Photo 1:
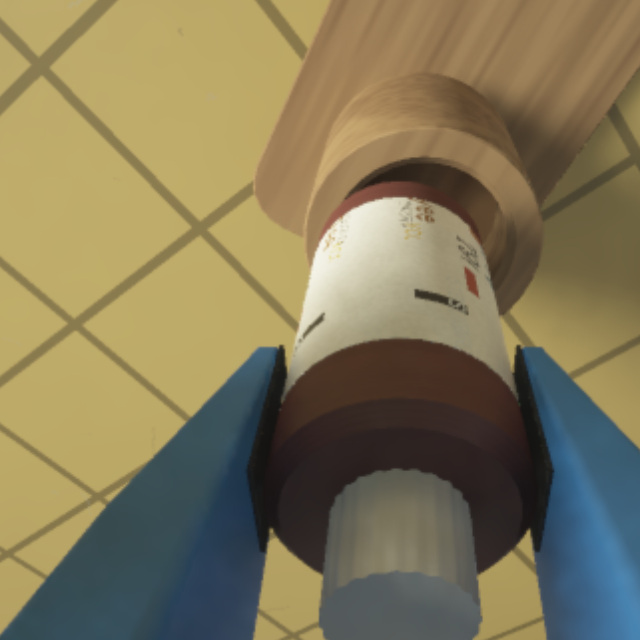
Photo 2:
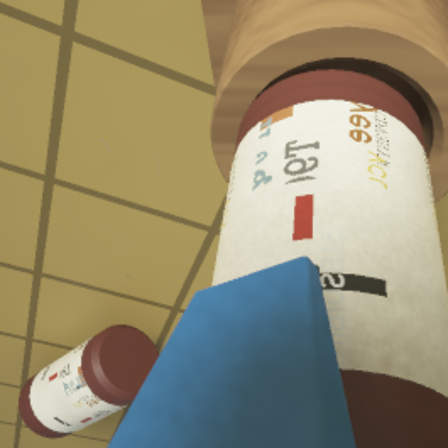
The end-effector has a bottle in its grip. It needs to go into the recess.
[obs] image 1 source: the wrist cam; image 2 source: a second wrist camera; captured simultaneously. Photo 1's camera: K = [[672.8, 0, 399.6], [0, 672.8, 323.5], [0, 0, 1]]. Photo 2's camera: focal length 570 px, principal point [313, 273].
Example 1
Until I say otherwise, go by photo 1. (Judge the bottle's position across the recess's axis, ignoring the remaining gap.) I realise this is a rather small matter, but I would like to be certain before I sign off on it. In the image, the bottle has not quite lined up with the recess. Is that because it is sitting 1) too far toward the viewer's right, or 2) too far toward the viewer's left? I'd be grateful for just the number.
2
